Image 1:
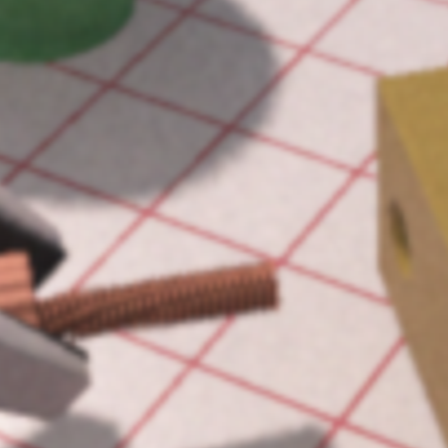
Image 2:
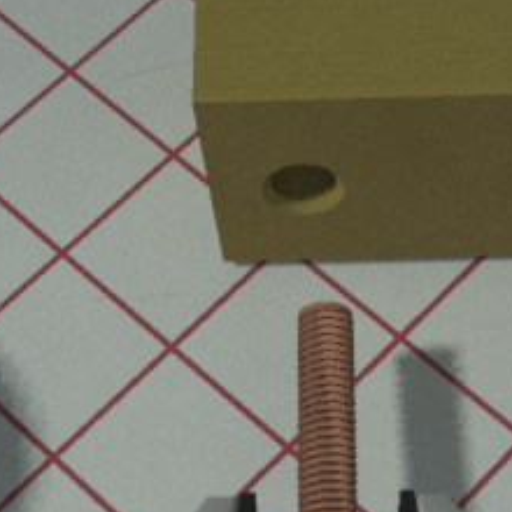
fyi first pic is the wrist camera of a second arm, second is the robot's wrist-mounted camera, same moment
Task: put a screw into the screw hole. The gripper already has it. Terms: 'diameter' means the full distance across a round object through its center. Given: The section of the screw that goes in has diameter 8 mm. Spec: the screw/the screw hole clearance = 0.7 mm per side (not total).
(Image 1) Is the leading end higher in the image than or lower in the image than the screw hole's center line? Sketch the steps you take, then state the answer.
Leading end at [275, 284], screw hole at [399, 237]
Gap along the axis ≈ 19.2 mm
Pushed straight in, it lands at [405, 260]
Its miss has a component of 23.3 px down in the image
Scale that way ≈ 6.92 px/mm
Offset = 23.3 / 6.92 = 3.4 mm
=> lower

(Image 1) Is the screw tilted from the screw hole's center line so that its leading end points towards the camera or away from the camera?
away

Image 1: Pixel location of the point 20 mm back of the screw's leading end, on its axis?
[135, 306]

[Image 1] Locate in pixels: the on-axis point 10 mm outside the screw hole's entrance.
[332, 250]

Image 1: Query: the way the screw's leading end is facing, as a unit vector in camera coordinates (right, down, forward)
[0.96, -0.13, 0.24]

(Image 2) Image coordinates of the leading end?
[325, 315]

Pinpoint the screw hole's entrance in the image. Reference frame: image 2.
[303, 190]

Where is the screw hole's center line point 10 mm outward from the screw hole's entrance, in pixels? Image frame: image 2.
[303, 250]

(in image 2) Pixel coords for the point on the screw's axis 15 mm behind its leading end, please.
[326, 411]

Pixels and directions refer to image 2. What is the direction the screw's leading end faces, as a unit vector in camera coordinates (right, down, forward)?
[-0.01, -0.93, 0.36]

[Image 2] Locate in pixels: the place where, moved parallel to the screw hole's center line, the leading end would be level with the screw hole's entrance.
[324, 197]

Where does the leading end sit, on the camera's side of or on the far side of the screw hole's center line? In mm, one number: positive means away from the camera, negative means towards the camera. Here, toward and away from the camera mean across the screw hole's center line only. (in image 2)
1.8

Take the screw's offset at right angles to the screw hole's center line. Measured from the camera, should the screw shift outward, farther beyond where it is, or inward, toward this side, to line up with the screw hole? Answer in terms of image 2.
Inward

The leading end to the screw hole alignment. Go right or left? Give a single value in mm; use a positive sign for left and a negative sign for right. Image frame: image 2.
3.0
